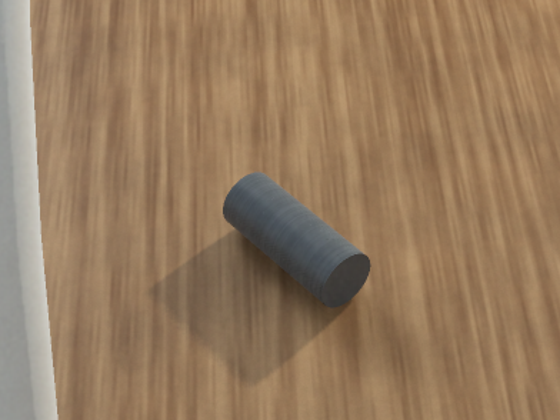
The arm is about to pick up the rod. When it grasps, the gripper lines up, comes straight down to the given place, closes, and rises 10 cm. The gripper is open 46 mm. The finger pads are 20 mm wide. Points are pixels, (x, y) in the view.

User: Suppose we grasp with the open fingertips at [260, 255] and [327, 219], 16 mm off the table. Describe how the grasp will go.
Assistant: It's held firmly, and lifts cleanly.
